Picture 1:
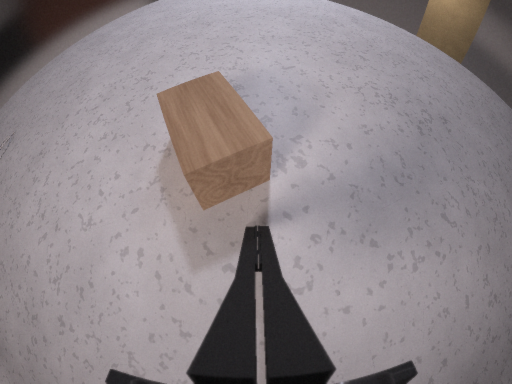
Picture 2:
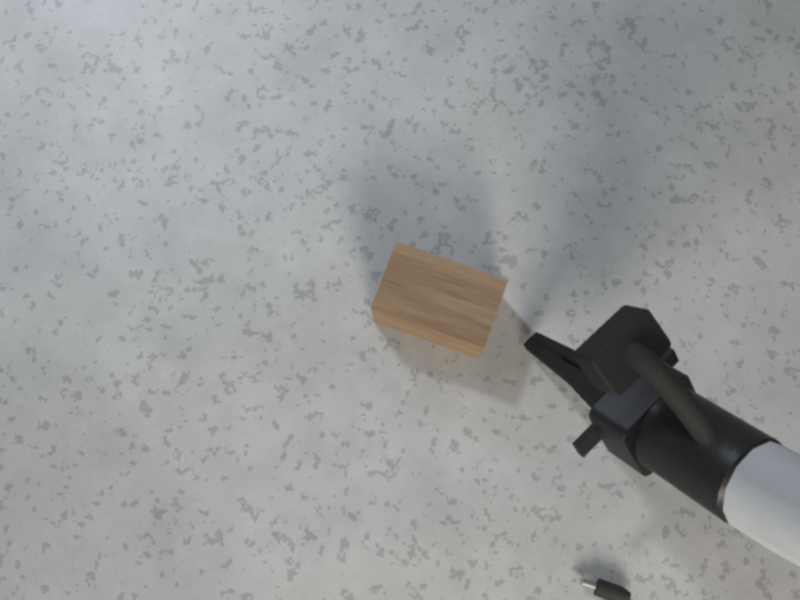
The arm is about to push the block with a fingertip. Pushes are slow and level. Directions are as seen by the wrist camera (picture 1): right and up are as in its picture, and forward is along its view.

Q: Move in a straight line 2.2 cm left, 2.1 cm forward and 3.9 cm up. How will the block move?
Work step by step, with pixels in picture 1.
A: The push goes from (257, 229) to (225, 170).
In picture 1, it goes mostly up.
The center of mass is at (210, 133). Projected to the push's height, it's at (213, 148).
The push's line passes through the center of mass.
Pushing up, through the center of mass, slides it with almost no turn.
Answer: It slides along with almost no turn.

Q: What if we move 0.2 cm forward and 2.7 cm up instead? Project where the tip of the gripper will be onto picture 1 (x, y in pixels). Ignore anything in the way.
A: (257, 185)

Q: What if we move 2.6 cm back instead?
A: (257, 238)
